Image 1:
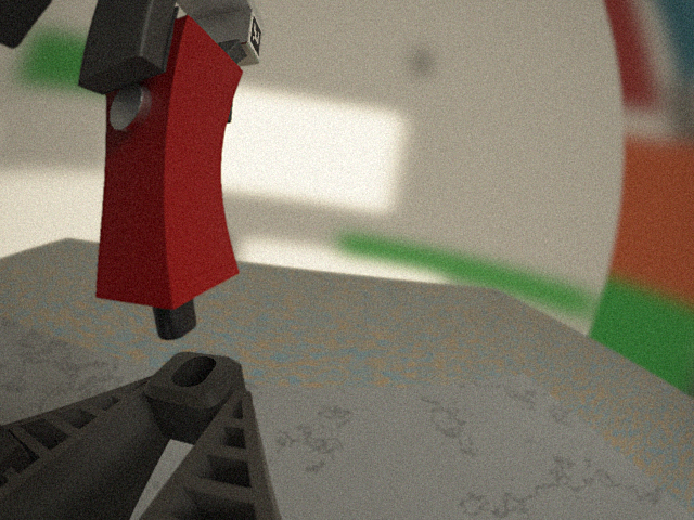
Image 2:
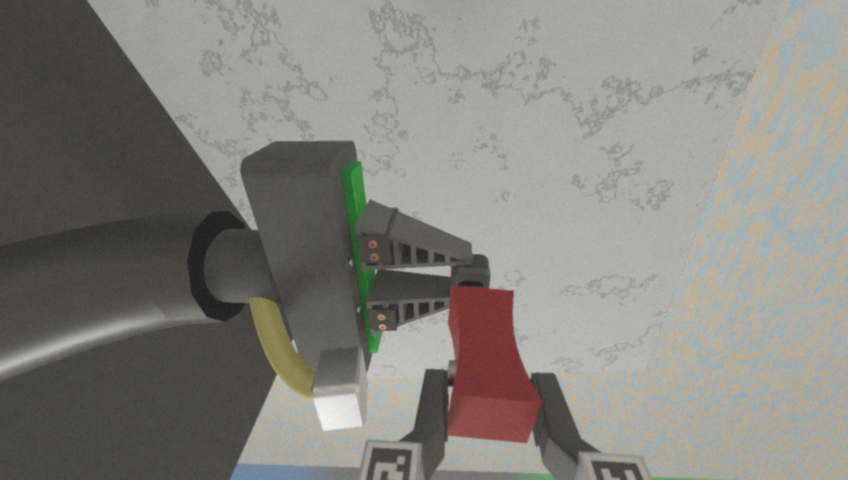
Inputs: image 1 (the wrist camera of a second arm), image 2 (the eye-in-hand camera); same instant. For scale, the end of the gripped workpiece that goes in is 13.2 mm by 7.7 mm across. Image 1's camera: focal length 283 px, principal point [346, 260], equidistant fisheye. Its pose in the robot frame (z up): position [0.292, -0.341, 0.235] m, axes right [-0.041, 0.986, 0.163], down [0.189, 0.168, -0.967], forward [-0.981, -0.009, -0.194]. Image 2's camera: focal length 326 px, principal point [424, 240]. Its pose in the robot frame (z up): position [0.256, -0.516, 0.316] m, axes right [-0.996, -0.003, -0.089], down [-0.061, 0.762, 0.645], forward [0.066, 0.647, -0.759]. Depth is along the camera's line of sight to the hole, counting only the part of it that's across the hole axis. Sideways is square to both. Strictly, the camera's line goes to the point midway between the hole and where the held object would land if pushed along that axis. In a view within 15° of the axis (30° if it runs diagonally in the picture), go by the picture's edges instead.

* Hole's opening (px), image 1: [194, 370]
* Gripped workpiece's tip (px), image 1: [178, 330]
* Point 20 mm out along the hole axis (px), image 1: [179, 295]
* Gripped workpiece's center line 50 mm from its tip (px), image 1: [167, 129]
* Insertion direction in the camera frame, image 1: [0.00, 0.98, 0.19]
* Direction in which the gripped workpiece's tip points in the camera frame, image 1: [-0.01, 0.98, 0.18]
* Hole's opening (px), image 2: [470, 287]
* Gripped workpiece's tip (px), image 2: [477, 291]
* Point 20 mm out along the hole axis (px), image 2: [471, 311]
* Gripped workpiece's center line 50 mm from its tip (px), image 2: [486, 371]
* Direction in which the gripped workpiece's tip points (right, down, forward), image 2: [0.07, -0.52, 0.85]
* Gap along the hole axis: 9.4 mm
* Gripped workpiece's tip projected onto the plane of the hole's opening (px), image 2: [476, 281]
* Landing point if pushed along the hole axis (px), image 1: [185, 361]
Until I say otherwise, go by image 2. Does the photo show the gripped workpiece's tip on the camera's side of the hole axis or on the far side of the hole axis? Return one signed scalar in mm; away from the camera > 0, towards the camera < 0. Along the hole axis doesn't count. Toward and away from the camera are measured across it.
-4.3
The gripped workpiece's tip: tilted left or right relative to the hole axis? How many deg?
Left, 1°
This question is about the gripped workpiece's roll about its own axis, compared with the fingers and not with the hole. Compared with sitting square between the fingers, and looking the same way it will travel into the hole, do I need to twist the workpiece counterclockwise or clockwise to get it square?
counterclockwise
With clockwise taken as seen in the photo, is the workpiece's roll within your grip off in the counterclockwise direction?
No
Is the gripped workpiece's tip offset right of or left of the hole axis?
Right
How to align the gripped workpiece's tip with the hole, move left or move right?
Left
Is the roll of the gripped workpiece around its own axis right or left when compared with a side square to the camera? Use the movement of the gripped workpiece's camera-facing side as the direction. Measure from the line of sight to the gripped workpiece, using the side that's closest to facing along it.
Right
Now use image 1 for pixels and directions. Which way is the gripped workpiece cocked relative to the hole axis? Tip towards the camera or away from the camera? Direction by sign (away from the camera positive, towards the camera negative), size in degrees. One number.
0
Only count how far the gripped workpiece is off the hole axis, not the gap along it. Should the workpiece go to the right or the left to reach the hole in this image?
The right
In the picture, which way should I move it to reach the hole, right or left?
right
